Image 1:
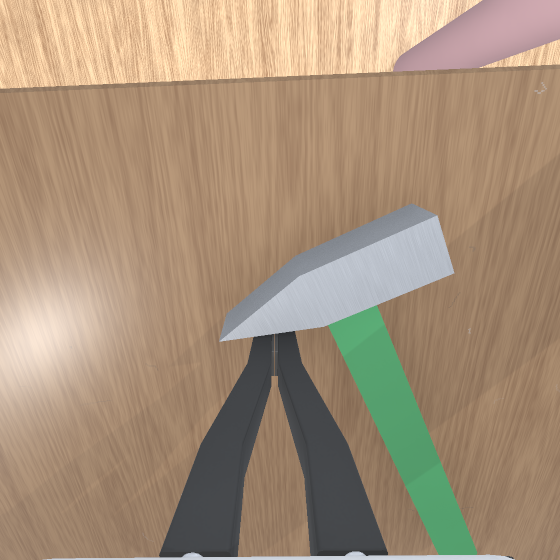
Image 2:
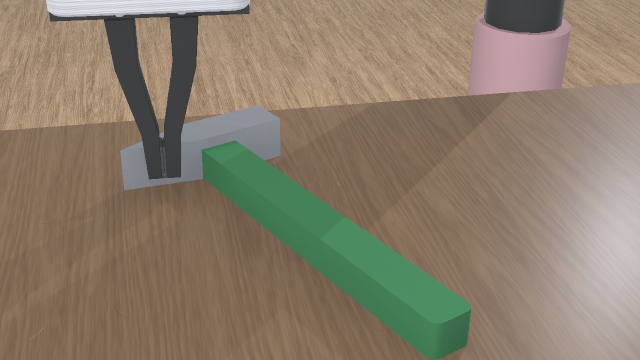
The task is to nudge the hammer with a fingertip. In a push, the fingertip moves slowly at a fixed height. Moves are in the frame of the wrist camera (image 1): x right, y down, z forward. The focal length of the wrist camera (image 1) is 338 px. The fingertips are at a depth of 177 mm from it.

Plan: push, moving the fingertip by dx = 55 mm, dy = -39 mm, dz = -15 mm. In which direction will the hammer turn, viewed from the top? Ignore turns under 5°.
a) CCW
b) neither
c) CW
c

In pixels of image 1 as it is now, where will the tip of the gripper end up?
(389, 263)

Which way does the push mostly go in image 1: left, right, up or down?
right

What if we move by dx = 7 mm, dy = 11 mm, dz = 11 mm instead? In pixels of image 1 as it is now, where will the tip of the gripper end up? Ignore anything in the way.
(287, 355)

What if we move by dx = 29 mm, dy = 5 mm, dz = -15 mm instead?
(334, 354)

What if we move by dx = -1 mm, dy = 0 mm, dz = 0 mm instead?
(272, 338)
